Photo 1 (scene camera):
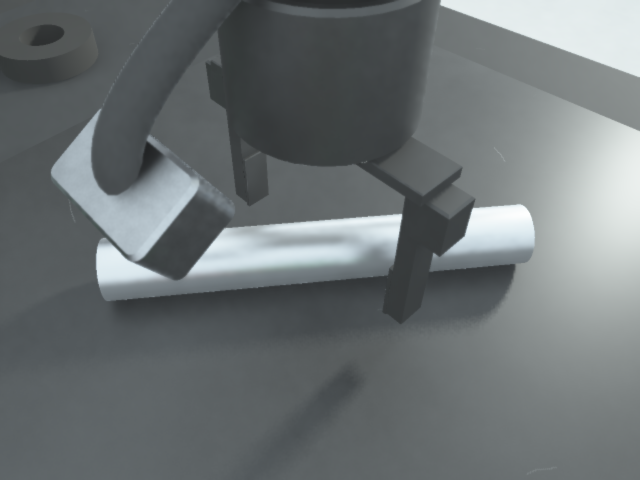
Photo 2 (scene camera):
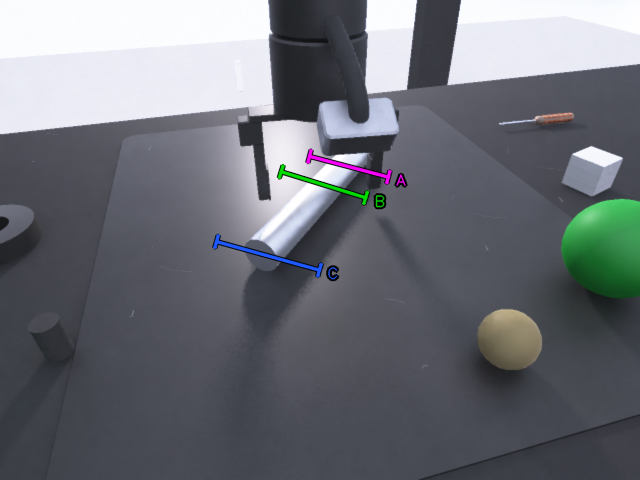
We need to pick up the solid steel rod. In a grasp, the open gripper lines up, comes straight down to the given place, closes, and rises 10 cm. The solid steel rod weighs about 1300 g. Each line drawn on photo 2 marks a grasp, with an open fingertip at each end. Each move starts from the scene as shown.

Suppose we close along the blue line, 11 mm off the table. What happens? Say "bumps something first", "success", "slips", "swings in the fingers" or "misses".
swings in the fingers

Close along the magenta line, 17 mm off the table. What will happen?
It swings in the fingers, since they grip too far from its center of mass.
